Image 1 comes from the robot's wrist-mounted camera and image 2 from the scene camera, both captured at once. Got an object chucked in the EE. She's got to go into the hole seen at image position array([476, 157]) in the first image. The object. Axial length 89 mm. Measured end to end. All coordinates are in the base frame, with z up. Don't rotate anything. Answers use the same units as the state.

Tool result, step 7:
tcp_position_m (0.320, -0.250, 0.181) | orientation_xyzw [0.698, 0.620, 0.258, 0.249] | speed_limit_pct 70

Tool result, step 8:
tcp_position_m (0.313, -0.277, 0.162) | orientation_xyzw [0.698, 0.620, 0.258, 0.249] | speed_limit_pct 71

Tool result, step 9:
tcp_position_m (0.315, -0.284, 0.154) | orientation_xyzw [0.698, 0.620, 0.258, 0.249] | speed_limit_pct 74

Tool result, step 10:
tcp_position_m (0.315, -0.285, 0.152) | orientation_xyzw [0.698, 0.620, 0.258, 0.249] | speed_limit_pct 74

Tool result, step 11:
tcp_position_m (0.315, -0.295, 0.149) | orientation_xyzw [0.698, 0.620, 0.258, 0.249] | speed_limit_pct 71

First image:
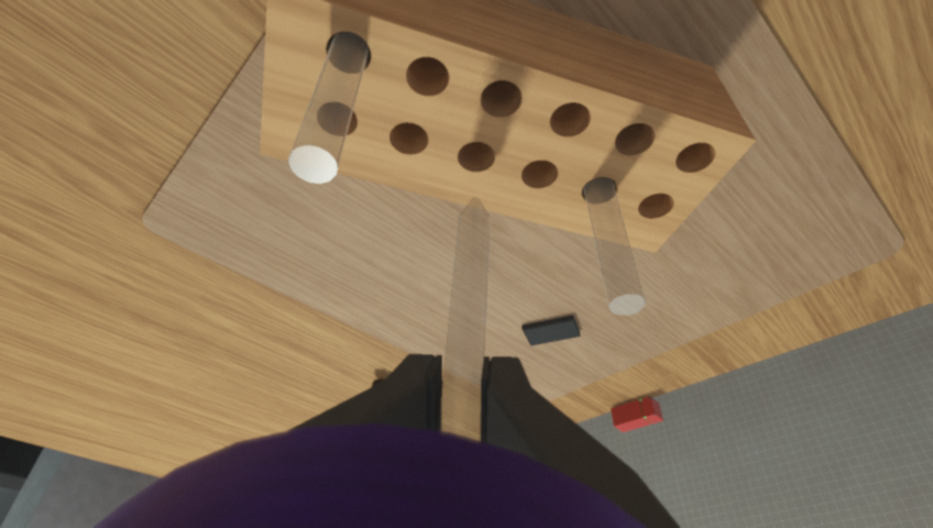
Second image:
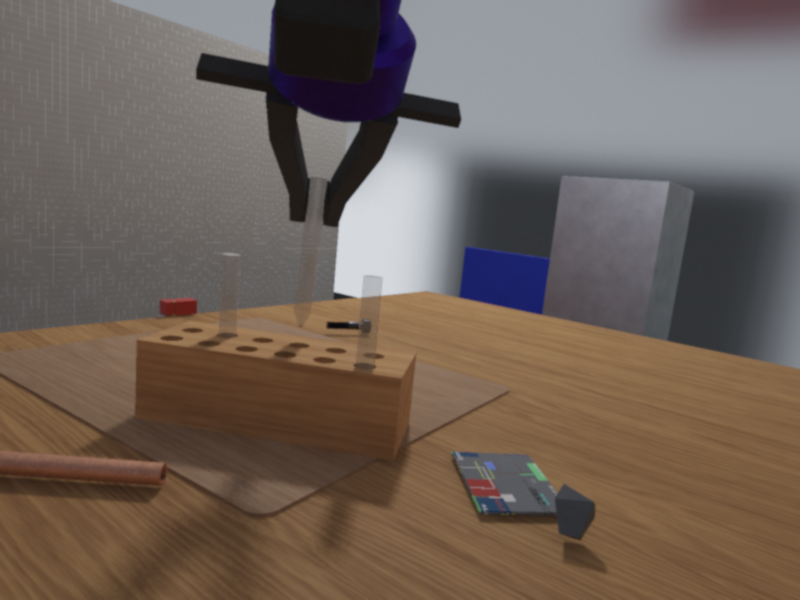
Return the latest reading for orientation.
[0.698, 0.620, 0.258, 0.249]

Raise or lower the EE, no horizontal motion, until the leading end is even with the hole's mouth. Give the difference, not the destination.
(0.000, 0.000, -0.009)
